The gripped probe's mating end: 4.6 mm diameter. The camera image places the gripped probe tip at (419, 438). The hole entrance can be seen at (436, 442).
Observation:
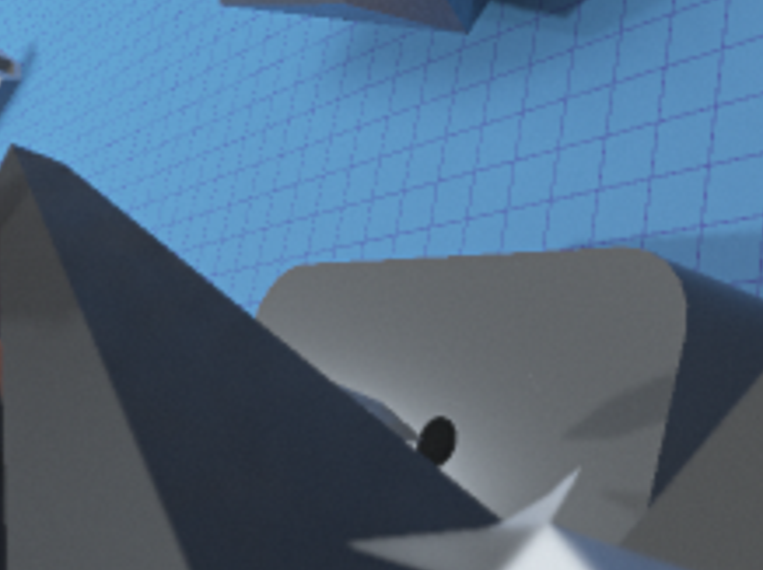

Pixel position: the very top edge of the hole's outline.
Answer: (445, 416)
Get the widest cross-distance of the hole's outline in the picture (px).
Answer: 54
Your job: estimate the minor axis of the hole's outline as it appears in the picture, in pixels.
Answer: 38
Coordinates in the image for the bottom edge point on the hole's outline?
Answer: (427, 468)
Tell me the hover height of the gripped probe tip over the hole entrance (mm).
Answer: 10
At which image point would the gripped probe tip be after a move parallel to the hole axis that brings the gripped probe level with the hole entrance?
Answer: (494, 465)
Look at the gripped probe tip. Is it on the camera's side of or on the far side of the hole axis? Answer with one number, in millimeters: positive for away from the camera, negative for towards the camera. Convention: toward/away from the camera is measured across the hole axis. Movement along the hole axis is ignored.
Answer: -10
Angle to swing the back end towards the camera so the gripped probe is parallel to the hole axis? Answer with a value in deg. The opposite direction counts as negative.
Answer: -5
